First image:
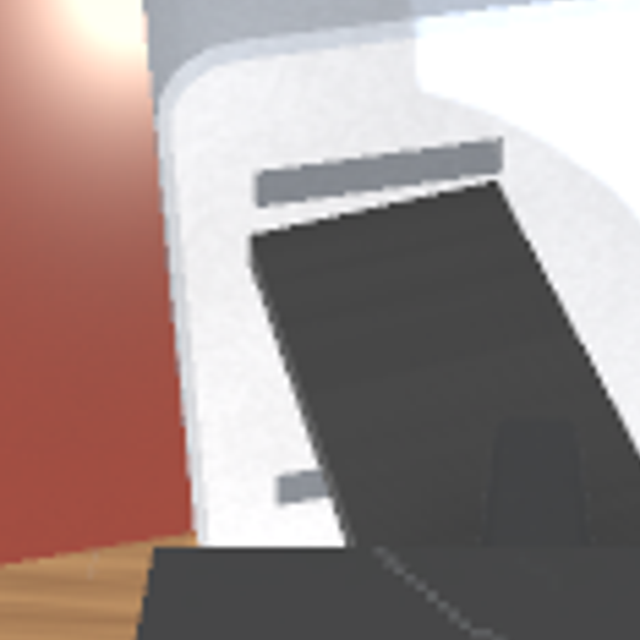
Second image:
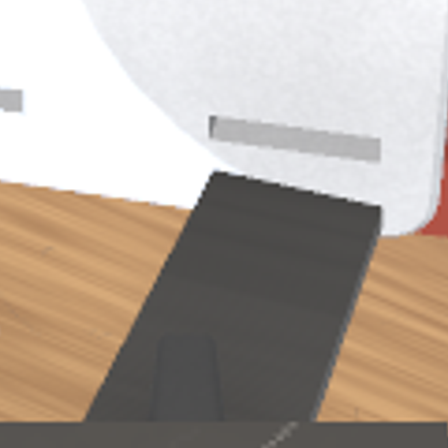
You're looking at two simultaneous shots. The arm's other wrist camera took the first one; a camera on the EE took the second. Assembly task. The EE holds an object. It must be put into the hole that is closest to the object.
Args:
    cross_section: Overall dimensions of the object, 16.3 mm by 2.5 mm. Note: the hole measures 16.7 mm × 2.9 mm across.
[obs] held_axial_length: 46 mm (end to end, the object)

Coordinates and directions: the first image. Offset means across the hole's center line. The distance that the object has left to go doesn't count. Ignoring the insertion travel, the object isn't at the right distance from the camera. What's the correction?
Move it farther from the camera.
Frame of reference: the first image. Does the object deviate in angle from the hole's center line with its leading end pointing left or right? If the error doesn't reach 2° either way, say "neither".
left
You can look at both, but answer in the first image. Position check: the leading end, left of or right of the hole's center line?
left
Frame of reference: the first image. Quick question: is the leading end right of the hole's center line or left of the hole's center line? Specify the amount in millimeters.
1.1 mm left
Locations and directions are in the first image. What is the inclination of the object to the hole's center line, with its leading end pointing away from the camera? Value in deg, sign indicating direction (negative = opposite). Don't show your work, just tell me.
-1
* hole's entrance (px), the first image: (380, 172)
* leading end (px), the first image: (374, 220)
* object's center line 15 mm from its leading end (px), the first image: (443, 381)
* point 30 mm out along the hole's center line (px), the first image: (465, 510)
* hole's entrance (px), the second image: (294, 139)
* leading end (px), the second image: (297, 197)
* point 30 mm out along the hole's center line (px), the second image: (235, 371)
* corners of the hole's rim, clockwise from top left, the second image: (209, 115), (381, 138), (379, 163), (209, 139)
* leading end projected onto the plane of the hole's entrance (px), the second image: (307, 153)
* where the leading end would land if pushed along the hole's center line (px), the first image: (359, 157)
